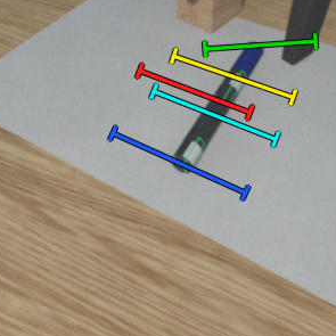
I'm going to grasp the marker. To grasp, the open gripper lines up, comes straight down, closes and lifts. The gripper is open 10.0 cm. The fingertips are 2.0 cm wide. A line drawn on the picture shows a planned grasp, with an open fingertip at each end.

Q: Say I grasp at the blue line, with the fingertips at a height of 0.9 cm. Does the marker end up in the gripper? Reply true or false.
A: true
